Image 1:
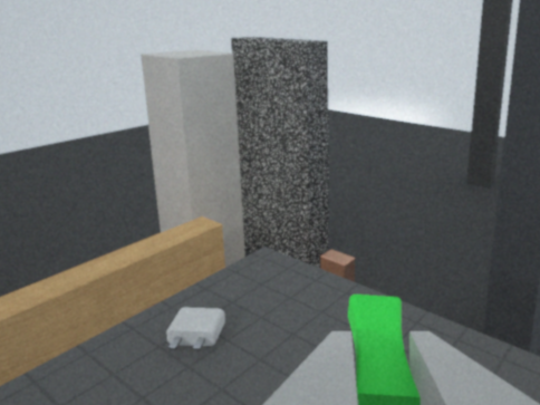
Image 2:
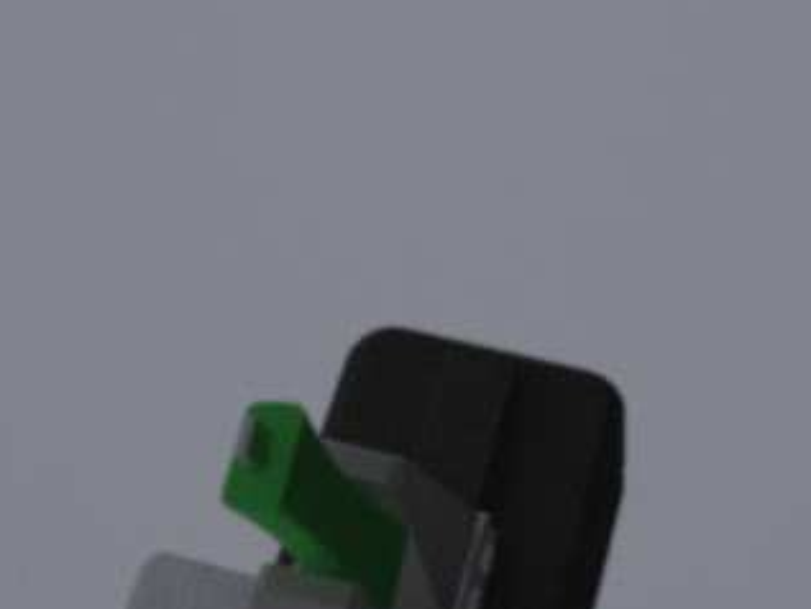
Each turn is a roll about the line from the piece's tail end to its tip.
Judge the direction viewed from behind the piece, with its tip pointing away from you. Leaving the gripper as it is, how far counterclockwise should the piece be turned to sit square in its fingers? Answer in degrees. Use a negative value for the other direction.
4.5

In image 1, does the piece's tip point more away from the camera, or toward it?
Away

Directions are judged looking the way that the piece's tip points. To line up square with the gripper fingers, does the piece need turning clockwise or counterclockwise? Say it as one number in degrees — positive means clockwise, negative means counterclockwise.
-4.5

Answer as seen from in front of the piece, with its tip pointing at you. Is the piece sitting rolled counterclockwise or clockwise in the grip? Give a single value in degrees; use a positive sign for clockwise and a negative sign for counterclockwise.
-4.5
